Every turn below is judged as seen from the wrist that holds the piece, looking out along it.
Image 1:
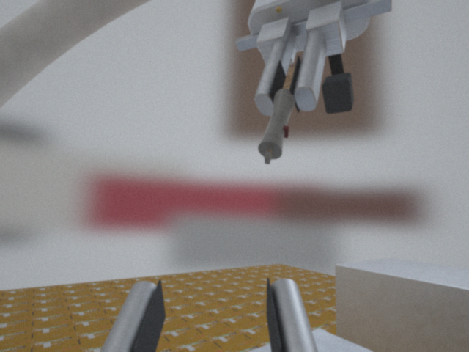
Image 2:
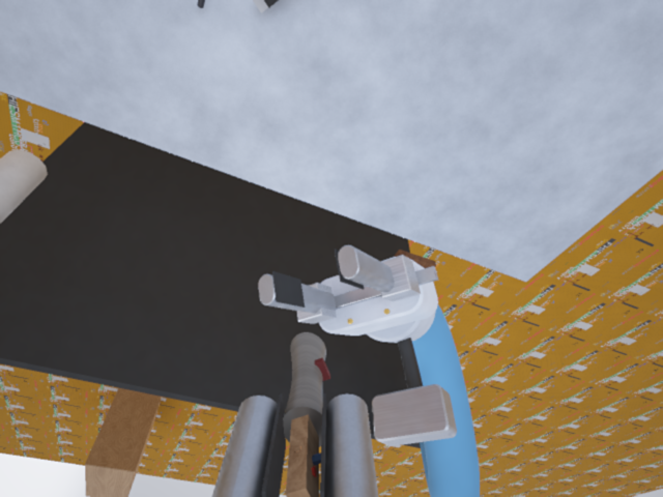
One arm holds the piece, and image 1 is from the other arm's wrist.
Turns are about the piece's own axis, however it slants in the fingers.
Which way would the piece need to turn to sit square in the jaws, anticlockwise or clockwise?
Clockwise
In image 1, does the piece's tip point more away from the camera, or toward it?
Toward
